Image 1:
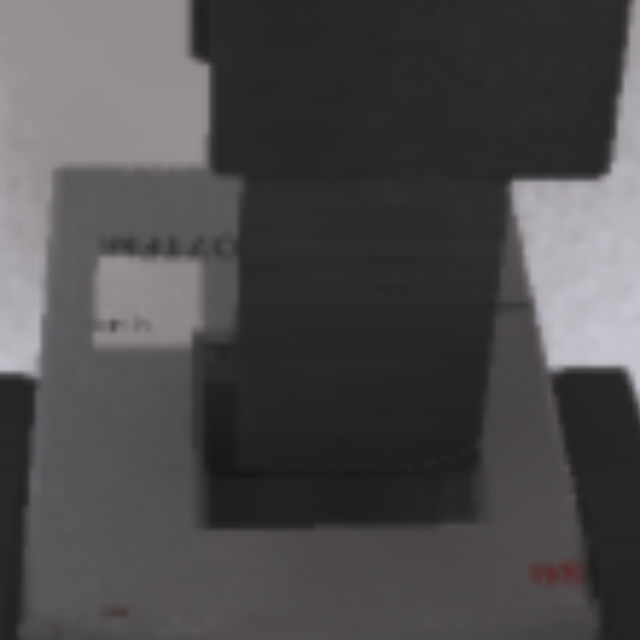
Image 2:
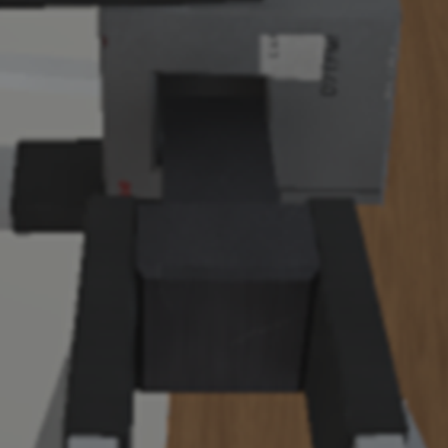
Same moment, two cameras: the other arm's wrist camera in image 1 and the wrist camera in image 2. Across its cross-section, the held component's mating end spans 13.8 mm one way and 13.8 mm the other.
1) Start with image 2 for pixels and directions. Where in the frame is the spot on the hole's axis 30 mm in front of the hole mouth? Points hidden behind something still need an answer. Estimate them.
[195, 257]

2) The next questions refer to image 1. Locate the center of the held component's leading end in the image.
[351, 404]

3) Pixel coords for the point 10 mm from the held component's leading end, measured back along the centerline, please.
[360, 271]

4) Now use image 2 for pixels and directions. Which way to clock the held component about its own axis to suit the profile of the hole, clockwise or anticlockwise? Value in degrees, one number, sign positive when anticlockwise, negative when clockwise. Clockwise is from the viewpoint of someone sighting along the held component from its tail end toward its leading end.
2

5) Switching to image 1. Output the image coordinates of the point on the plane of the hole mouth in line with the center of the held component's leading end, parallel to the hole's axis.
[350, 418]

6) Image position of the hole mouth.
[335, 422]

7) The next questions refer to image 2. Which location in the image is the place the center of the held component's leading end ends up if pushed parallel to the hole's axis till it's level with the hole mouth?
[212, 130]

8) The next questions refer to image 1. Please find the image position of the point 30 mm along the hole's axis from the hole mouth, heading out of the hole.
[363, 12]

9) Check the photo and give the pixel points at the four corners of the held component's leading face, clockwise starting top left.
[248, 340], [444, 342], [461, 472], [248, 471]

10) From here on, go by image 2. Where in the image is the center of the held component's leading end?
[212, 135]

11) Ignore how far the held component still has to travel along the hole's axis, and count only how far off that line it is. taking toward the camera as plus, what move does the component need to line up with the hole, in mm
+0.9 mm

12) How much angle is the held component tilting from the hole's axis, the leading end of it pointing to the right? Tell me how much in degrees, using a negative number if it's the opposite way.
-5

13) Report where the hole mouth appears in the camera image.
[210, 125]

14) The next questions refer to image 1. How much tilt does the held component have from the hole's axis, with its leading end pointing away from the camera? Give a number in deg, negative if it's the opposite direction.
-5

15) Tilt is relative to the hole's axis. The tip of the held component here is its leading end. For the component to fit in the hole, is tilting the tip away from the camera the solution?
Yes
